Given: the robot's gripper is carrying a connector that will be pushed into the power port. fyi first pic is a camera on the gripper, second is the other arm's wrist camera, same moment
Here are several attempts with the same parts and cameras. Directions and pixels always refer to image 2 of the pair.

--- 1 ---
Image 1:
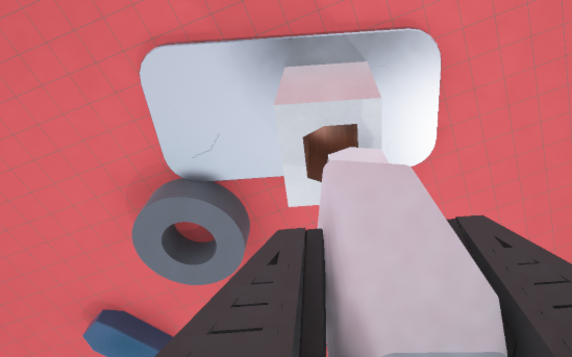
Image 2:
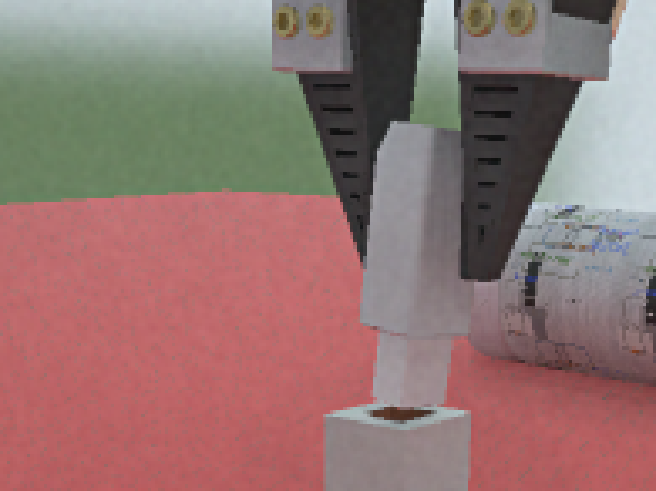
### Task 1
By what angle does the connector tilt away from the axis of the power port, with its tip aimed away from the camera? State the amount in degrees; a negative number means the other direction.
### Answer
0
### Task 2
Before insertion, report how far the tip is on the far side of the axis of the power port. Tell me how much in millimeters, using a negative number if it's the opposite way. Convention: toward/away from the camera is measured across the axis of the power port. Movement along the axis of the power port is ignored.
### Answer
-4.6
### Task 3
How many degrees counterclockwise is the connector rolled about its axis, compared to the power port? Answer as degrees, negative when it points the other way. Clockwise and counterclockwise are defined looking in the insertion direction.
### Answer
-10
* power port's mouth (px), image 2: [398, 413]
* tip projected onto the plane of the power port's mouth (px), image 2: [404, 418]
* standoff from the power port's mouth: 3.6 mm

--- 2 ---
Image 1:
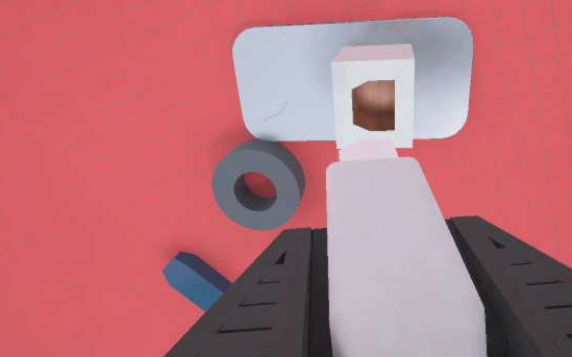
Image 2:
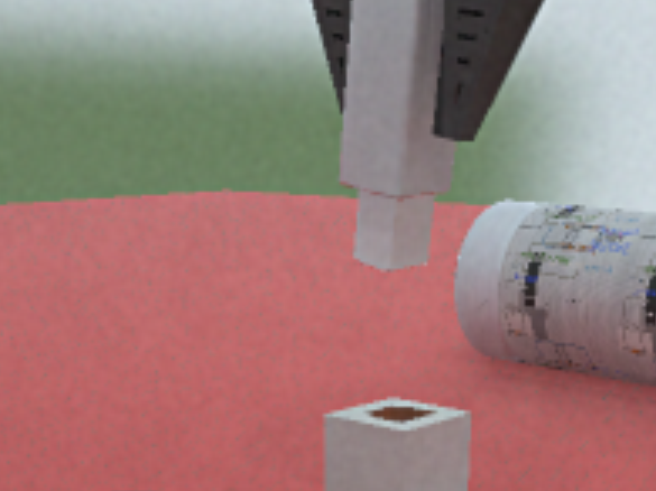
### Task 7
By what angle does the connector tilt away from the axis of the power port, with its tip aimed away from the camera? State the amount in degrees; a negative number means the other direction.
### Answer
+9
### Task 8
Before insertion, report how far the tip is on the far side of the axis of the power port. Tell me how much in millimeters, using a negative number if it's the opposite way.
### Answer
-3.5
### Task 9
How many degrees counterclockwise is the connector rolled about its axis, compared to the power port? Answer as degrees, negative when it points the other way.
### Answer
0
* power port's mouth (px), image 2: [398, 413]
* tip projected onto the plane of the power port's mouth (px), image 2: [384, 416]
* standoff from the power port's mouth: 30.8 mm

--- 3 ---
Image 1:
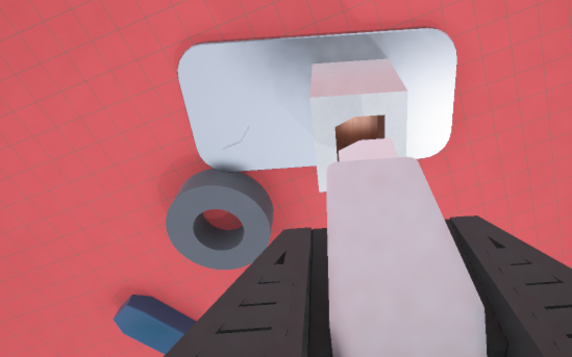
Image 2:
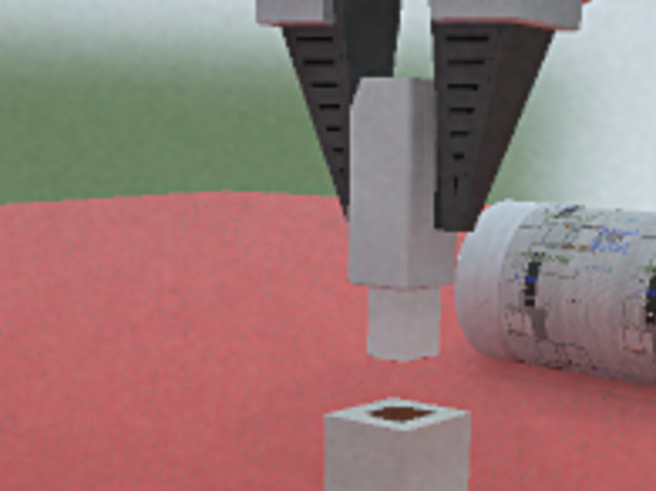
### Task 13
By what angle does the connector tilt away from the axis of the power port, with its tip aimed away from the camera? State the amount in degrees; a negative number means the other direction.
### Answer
0
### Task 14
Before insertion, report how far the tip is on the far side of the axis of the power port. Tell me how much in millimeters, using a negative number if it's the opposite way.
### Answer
0.0
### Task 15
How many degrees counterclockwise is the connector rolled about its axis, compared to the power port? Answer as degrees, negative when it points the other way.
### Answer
0
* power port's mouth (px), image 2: [398, 413]
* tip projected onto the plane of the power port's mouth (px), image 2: [398, 413]
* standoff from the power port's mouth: 11.9 mm

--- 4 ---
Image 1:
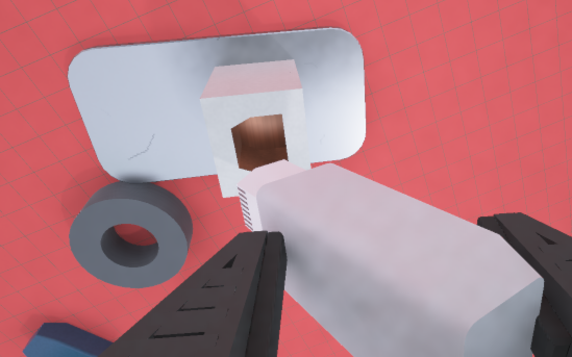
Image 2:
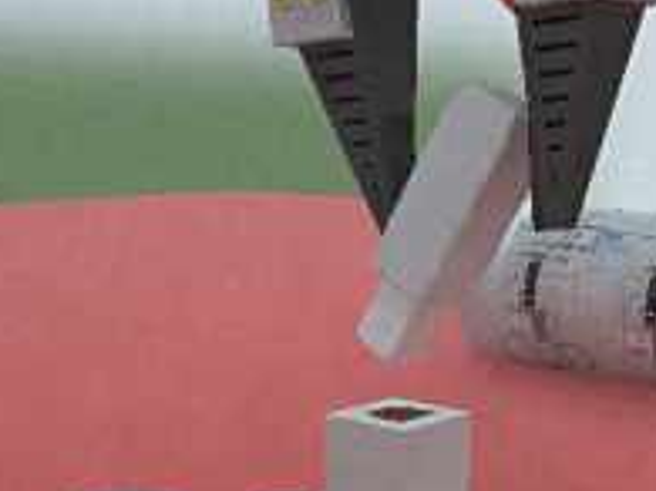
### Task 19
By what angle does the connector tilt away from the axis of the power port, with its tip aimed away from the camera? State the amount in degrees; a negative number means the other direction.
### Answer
+14
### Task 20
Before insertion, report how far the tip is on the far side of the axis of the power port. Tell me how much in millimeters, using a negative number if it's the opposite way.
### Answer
-3.9
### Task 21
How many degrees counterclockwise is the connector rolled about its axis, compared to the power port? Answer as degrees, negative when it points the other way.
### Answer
0
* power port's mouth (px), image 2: [398, 413]
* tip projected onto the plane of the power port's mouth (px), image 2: [385, 417]
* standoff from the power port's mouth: 14.3 mm

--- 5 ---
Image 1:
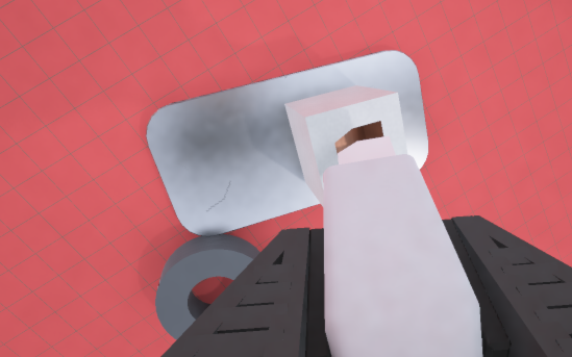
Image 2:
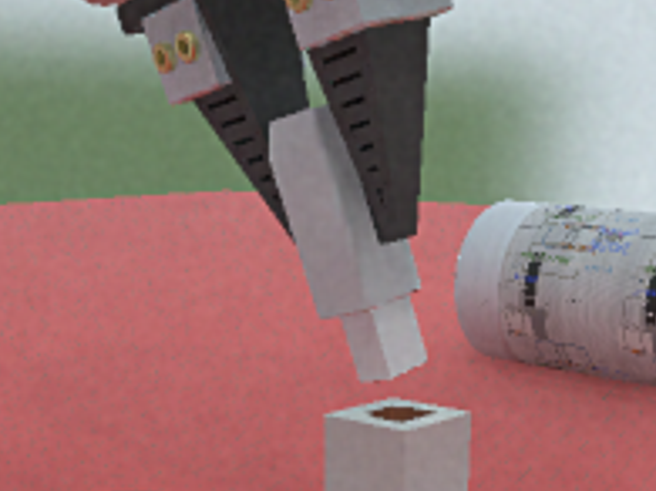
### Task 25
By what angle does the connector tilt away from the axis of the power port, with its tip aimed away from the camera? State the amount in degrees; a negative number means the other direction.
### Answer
-1
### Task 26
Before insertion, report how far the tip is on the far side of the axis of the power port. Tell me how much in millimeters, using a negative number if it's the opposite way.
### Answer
+1.1
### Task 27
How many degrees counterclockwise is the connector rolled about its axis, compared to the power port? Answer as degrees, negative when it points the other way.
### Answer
-2
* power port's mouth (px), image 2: [398, 413]
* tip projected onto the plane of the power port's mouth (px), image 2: [390, 412]
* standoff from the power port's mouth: 8.1 mm

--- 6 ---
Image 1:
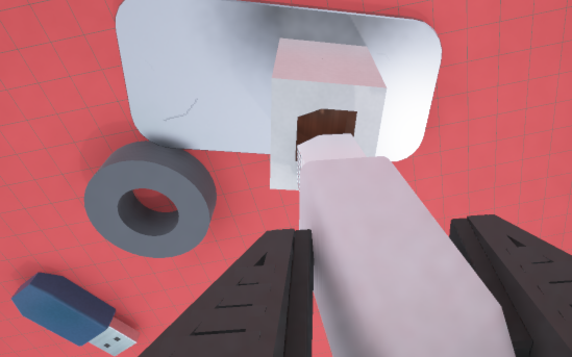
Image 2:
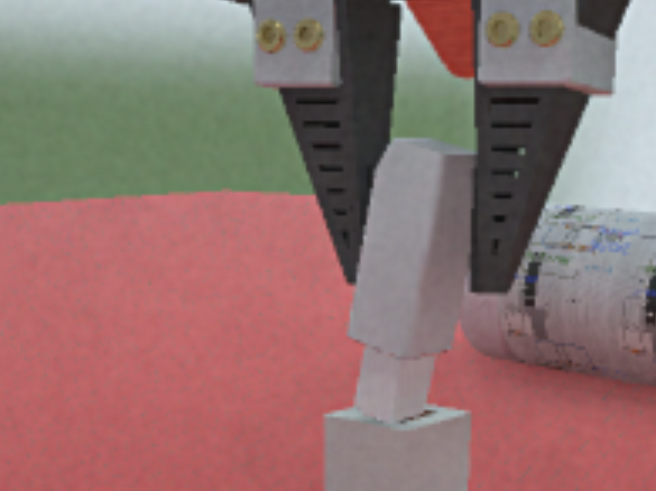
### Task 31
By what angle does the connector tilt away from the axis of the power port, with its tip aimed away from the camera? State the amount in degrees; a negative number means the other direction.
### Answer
+7
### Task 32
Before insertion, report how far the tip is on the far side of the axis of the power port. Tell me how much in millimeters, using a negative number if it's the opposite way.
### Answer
-3.2
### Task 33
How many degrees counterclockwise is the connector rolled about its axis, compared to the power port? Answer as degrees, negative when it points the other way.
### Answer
+2
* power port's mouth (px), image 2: [398, 413]
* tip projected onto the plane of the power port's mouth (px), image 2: [386, 416]
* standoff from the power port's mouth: 1.2 mm
